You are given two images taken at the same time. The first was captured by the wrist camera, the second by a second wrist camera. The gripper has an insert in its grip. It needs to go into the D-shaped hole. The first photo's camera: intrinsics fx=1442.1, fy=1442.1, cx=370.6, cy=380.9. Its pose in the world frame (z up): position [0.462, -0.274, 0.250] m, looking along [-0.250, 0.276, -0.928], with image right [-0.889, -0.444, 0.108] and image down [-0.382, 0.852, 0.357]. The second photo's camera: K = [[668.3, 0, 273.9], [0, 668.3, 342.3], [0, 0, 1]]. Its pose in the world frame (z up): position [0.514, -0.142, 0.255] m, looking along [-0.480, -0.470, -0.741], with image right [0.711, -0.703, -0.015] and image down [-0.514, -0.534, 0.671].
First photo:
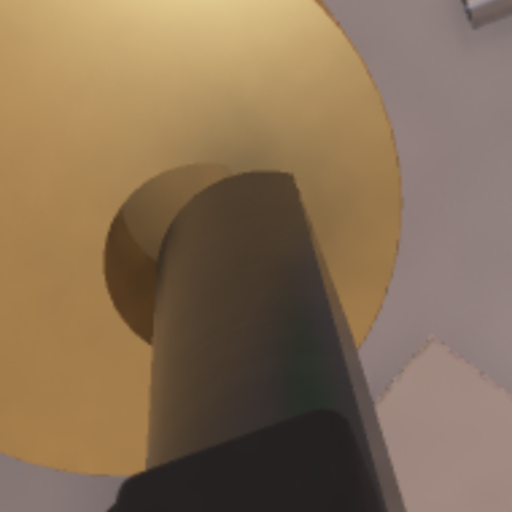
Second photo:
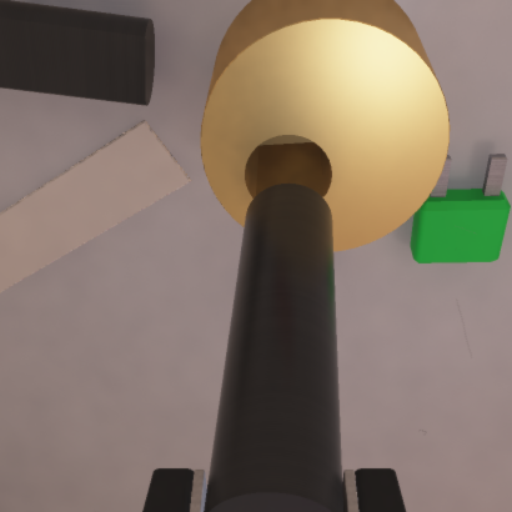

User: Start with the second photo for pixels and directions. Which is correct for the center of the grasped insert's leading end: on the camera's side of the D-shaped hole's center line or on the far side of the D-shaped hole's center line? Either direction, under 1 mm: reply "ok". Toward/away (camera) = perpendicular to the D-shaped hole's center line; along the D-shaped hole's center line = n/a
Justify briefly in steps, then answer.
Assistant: The second photo: tip at (288, 222), D-shaped hole at (288, 176)
The first photo: tip at (265, 276), D-shaped hole at (208, 265)
Let g be the gap along the axis, d the offset away from the second photo's camera, and s the offset to the right in the second photo
s ≈ 0.2 mm
In the second photo it looks 14.8 mm out along the axis: 0.47 g + 0.88 d = 14.8
In the first photo it looks 7.5 mm across the axis (right is positive): 0.93 d - 0.36 s = 7.5
Solving: g = 16.2 mm, d = 8.1 mm
=> far side
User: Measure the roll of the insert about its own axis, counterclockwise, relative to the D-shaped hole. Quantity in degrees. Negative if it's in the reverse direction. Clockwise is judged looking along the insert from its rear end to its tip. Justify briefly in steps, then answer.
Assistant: Across its tip, its midline runs from (245, 221) to (332, 223)
Matched to the D-shaped hole, that would run from (245, 224) to (332, 220)
So it's rolled about 4° clockwise
=> -4
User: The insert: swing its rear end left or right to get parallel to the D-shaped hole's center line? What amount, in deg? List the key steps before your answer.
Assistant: Tip at (288, 222)
50 mm back along its center line: (283, 321)
If it were straight, that would be at (289, 320)
The difference has a component of 5.3 px left
At about 3.66 px/mm, that's 5.3 / 3.66 = 1.4 mm
Its rear end leans asin(1.4 / 50) = 2° that way, so its tip points right
=> right, 2°
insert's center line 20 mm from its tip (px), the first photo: (274, 328)
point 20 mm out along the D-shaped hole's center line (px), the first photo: (208, 308)
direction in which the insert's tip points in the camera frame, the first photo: [-0.12, -0.38, 0.92]
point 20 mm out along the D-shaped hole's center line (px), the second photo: (288, 206)
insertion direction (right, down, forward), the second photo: [0.02, -0.67, 0.74]
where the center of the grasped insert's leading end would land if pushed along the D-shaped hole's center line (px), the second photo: (288, 197)
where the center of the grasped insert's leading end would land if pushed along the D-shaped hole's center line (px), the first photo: (260, 243)
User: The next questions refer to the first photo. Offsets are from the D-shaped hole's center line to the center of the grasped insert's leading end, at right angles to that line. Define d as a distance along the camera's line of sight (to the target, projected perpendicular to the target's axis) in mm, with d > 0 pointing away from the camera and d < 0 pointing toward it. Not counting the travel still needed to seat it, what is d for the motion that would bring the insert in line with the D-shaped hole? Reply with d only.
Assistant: 2.6
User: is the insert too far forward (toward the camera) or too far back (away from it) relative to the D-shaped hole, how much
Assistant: too far forward, 2.6 mm
